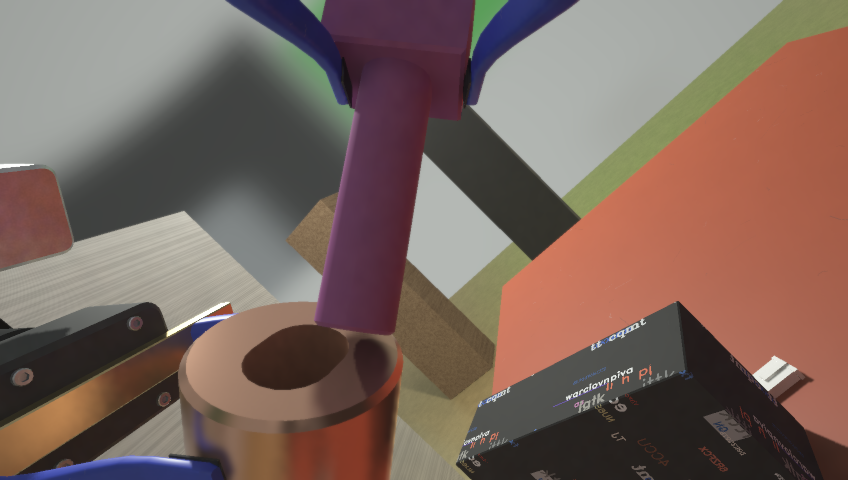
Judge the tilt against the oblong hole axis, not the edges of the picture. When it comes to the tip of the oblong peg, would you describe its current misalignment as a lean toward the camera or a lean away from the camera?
Toward
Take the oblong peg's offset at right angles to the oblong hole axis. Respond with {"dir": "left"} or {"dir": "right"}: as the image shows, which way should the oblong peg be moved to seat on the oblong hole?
{"dir": "left"}
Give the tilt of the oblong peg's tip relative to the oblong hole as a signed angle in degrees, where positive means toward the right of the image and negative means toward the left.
-8°
